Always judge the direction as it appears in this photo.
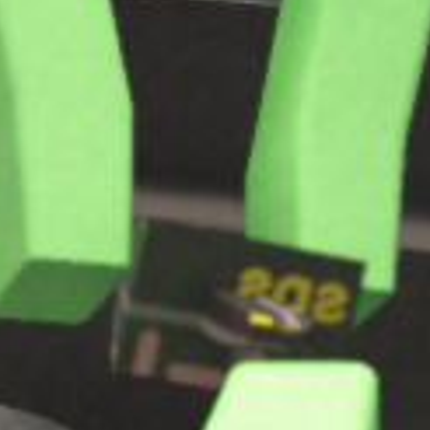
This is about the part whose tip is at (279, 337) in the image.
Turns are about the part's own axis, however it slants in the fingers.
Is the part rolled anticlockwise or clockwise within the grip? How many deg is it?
5 deg clockwise
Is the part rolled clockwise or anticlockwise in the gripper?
Clockwise
